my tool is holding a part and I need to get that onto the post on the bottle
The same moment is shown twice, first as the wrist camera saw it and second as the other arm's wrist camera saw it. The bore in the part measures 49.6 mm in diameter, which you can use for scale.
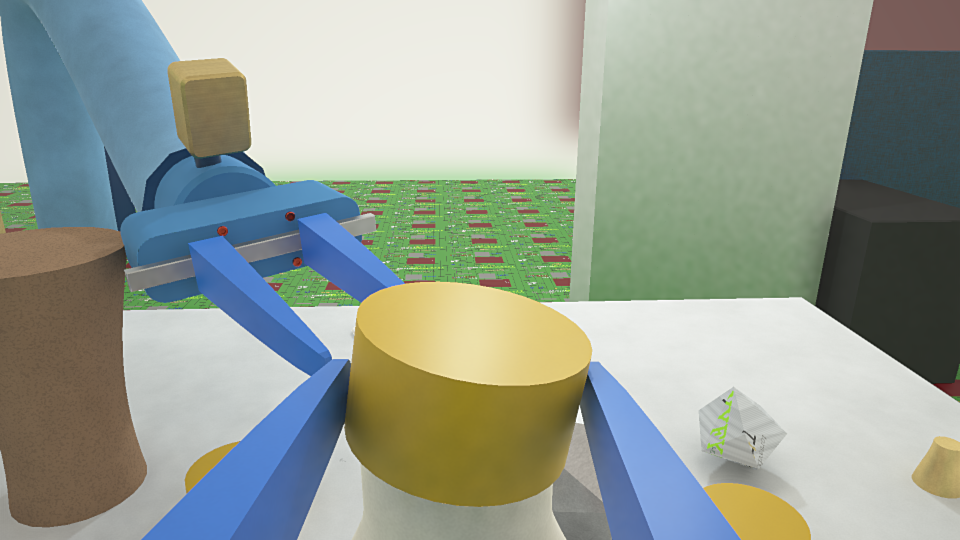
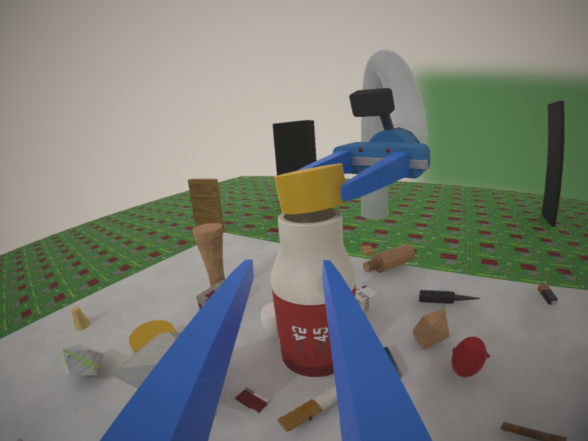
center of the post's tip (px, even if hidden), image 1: [457, 431]
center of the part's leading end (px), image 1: [456, 431]
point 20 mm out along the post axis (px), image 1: [457, 360]
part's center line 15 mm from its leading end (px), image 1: [466, 375]
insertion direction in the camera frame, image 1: [-0.01, 0.95, 0.32]
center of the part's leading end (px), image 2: [315, 205]
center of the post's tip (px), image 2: [309, 214]
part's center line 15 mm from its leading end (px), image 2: [311, 186]
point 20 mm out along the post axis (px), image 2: [308, 188]
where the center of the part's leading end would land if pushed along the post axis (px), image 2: [315, 211]
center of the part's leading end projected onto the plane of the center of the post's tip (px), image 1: [457, 450]
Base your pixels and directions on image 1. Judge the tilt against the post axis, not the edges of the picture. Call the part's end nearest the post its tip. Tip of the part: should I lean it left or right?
Right.
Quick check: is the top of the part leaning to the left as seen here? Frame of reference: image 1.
No.
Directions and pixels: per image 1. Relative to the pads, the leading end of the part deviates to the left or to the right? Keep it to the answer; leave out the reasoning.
left
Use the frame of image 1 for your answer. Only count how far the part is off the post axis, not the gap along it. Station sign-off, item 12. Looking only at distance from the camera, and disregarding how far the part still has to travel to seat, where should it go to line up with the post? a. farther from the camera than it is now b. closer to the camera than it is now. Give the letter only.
a
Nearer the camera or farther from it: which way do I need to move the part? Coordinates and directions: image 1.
Farther from it.
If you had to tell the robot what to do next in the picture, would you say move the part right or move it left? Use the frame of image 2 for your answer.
I'd say move it left.
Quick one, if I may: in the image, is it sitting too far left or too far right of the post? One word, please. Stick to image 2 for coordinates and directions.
right
